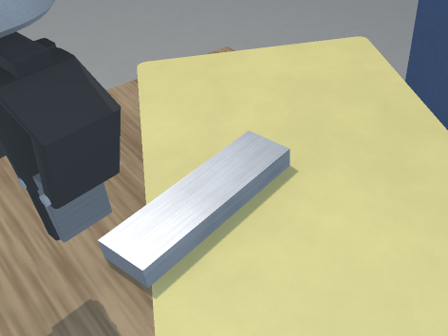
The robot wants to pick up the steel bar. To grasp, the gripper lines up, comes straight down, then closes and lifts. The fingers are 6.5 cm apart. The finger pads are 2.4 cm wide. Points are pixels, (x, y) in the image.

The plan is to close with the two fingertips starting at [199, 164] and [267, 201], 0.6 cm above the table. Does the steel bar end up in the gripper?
Yes.
